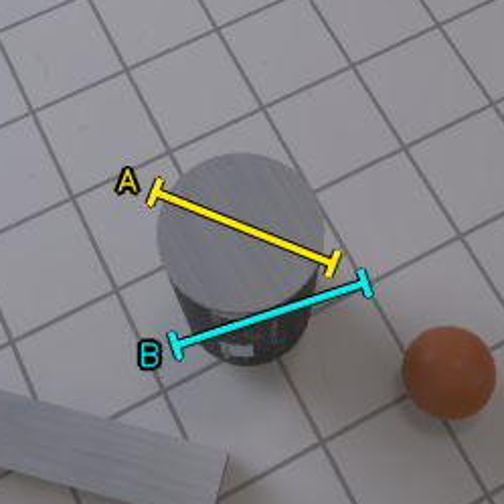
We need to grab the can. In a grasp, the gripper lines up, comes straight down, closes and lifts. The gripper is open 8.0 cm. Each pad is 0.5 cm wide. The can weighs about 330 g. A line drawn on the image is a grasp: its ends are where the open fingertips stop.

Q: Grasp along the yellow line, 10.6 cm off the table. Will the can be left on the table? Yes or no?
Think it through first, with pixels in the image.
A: Open fingertips: (154, 192) and (332, 263)
Way in: clear.
The fingers overlap it by 1.6 cm from their tips.
Width at the pads: 6.5 cm
Once gripped, the pads press on it about 5° from head-on.
Weight: about 330 g
Center of mass: (244, 271), 0.6 cm horizontally from the middle of where it's gripped
The pads can hold that.
Answer: No
